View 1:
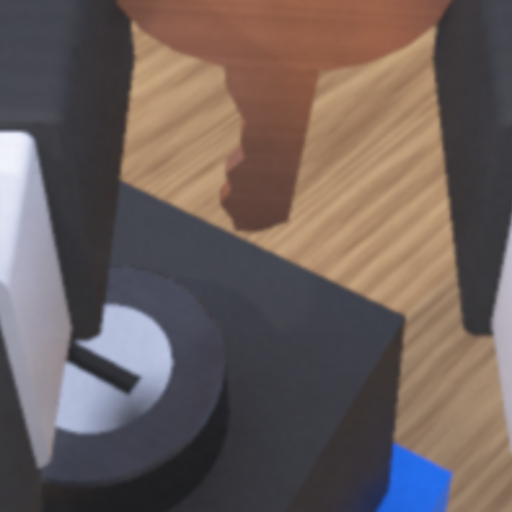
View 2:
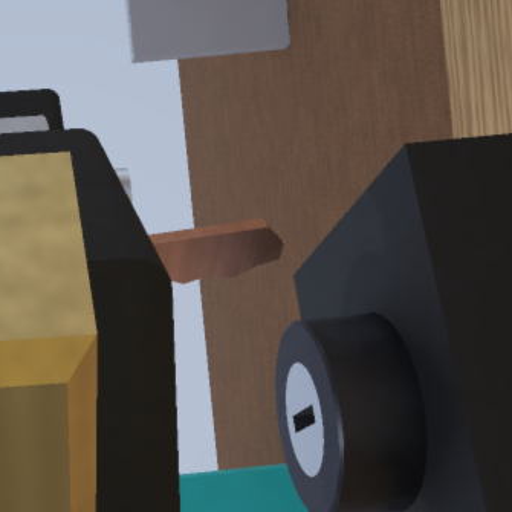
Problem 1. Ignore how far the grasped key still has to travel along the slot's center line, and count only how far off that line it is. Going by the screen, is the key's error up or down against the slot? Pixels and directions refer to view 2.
The error is up on the screen.
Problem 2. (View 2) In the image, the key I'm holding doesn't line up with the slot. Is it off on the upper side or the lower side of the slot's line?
upper
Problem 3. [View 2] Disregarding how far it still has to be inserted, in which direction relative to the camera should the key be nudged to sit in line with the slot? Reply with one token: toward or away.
toward
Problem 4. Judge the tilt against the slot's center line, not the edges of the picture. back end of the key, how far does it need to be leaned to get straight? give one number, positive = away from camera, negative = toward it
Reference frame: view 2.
+12.2°
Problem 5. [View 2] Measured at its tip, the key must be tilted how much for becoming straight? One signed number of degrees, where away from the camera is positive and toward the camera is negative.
-12.2°
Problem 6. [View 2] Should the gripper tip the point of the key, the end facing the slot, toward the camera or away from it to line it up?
Toward the camera
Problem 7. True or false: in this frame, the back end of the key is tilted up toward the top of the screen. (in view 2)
False
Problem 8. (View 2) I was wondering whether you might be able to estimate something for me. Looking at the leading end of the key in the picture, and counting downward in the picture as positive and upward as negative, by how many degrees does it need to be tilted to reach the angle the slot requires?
+4.0°
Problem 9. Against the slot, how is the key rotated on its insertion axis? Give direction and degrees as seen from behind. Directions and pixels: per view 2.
Anticlockwise 31.0°
